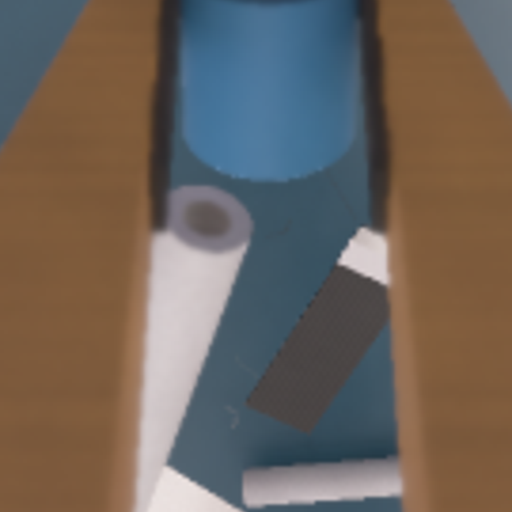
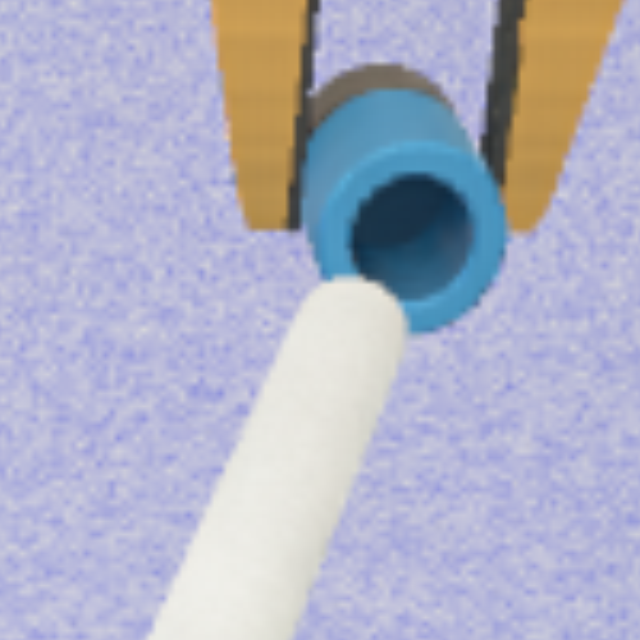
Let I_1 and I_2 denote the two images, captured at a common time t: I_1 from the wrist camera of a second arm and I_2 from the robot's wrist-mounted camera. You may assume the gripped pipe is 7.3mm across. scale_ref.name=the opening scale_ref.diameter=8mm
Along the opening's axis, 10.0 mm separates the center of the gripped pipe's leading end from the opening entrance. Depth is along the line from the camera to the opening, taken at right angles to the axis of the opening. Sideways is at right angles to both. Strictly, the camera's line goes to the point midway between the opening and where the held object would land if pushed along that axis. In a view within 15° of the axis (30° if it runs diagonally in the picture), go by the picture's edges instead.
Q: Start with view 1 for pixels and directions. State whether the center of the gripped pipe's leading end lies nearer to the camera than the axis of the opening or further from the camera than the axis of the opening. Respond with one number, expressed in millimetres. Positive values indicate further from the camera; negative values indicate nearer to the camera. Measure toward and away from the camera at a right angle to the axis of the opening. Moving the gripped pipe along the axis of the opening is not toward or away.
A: 3.2

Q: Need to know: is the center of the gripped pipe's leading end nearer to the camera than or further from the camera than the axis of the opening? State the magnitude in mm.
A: 3.2 mm further

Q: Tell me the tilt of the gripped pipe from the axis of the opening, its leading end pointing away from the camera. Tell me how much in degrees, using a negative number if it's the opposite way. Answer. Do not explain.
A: -8.0

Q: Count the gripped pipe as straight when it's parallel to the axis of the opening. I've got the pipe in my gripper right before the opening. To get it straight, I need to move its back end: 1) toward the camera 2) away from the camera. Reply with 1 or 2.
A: 1

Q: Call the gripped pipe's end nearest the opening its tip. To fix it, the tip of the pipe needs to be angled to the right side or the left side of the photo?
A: It needs to be angled to the left side.

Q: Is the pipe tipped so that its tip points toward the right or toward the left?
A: Its tip points toward the right.
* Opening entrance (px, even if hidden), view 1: (269, 134)
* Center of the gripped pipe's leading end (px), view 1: (206, 218)
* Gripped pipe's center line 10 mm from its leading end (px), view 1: (176, 304)
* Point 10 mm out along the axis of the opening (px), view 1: (269, 242)
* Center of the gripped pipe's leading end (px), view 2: (350, 333)
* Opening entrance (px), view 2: (412, 241)
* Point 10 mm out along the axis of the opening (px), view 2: (431, 285)
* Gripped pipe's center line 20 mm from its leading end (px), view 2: (291, 472)
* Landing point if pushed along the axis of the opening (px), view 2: (334, 289)
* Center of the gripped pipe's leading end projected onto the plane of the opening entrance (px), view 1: (204, 110)
